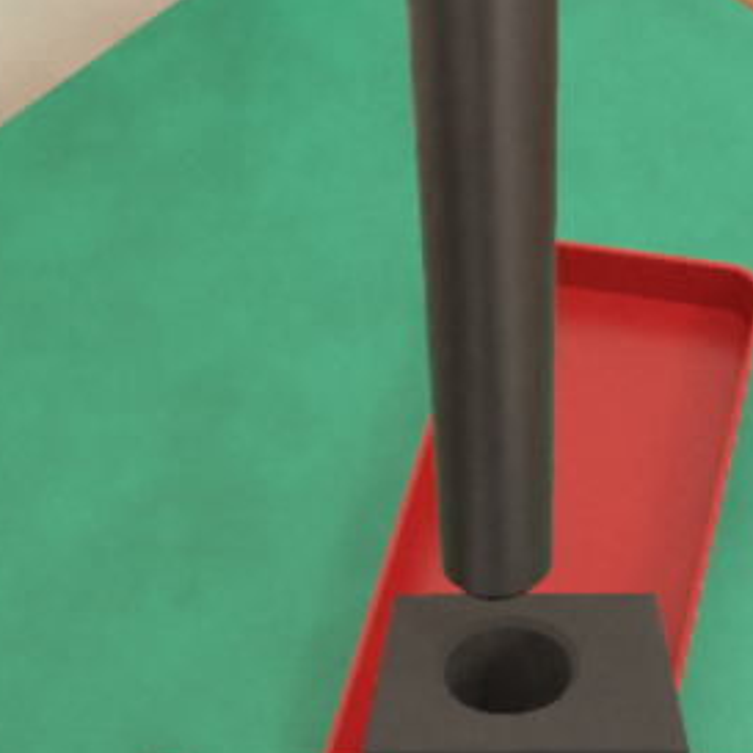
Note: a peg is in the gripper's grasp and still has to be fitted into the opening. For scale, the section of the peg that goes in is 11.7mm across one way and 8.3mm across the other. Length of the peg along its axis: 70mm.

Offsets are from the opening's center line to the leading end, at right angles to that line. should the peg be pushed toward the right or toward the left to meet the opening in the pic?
toward the right

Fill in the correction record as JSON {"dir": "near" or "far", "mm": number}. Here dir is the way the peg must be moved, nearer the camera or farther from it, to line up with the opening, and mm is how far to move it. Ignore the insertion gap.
{"dir": "near", "mm": 1.7}

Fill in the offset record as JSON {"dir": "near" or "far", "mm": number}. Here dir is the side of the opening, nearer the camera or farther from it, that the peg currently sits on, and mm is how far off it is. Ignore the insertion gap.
{"dir": "far", "mm": 1.7}
